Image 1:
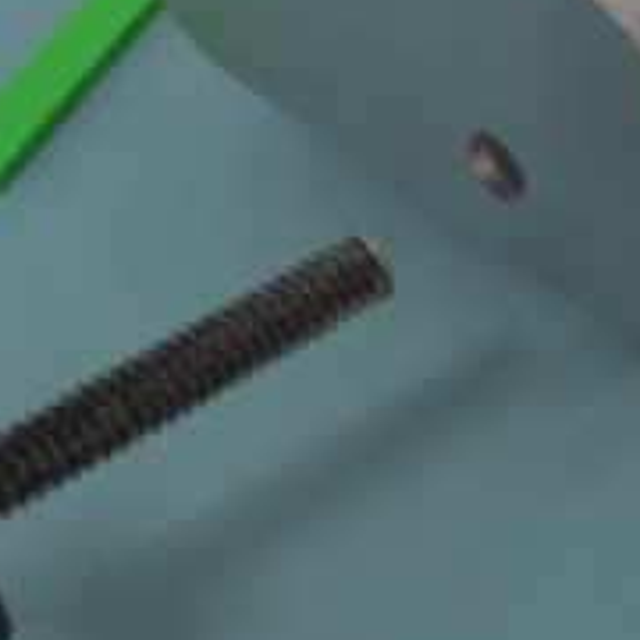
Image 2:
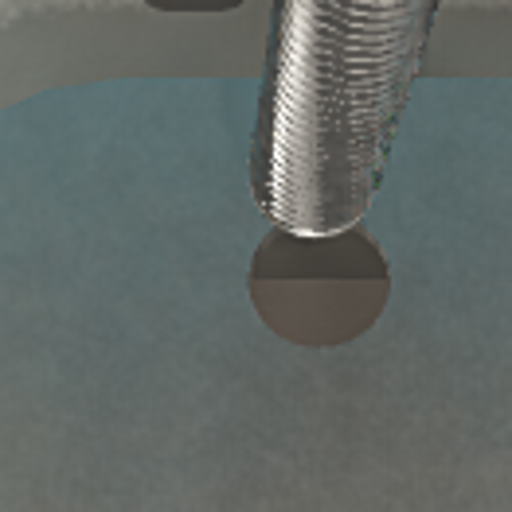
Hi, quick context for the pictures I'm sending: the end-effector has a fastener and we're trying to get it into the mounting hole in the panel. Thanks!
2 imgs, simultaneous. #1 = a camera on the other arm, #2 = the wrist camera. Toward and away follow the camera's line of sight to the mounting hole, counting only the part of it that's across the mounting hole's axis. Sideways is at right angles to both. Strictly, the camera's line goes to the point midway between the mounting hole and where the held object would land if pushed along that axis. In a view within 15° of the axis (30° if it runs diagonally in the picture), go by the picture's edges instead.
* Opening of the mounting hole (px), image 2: (319, 279)
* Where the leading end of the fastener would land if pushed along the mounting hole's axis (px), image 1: (498, 180)
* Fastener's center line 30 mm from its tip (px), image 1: (92, 423)
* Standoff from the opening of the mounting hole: 16.7 mm
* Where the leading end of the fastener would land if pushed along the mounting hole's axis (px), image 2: (320, 253)
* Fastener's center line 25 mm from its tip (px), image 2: (349, 25)
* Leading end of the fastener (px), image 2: (313, 176)
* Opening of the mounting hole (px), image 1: (497, 168)
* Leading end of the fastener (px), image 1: (375, 262)
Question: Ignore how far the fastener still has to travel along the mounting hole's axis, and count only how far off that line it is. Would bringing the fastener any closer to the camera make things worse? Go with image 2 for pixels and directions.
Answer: No
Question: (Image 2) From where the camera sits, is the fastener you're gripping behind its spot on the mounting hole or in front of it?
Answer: Behind
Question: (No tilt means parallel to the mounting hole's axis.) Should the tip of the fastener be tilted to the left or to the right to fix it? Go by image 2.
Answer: The tip should be tilted to the right.
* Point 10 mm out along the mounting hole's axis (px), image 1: (424, 216)
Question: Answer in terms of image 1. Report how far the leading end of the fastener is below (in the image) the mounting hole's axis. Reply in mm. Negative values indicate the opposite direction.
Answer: 1.2
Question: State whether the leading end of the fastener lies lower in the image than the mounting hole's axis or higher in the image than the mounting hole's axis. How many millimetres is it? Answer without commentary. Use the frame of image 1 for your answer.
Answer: Lower, 1.2 mm
